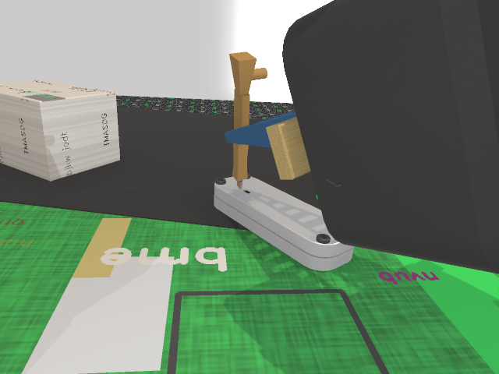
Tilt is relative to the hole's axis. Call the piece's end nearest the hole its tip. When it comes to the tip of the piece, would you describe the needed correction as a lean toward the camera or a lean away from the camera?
Toward
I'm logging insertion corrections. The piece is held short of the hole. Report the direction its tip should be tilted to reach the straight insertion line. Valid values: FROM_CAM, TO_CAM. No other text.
TO_CAM
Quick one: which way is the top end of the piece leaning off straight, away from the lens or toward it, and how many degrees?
Toward the lens, 15.1°
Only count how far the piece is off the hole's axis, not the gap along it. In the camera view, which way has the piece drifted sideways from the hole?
To the left
